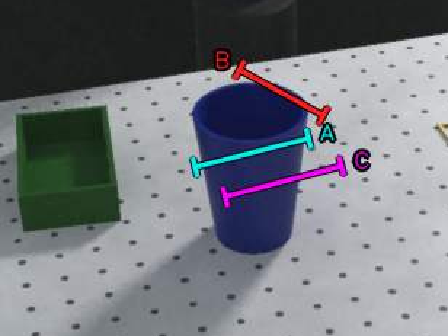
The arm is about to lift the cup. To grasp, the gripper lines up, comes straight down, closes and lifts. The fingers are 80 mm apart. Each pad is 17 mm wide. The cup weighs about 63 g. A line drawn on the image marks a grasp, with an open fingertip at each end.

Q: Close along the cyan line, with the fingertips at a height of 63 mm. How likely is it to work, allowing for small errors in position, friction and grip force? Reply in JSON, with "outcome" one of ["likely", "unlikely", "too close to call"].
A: {"outcome": "likely"}
